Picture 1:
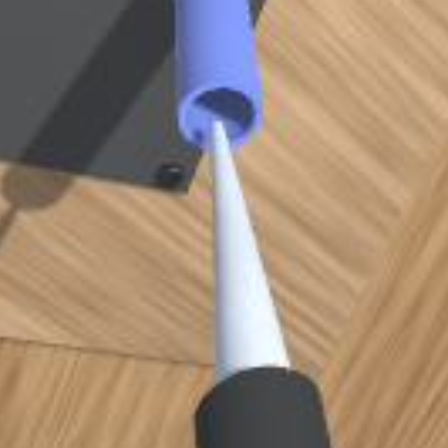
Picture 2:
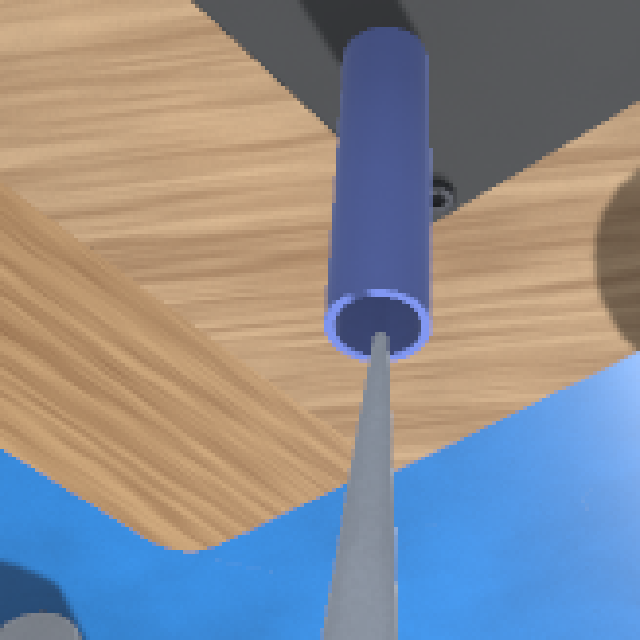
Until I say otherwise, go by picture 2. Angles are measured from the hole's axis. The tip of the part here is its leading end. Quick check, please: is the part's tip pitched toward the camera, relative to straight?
Yes
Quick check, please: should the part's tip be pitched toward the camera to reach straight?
No
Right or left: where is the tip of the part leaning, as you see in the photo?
right
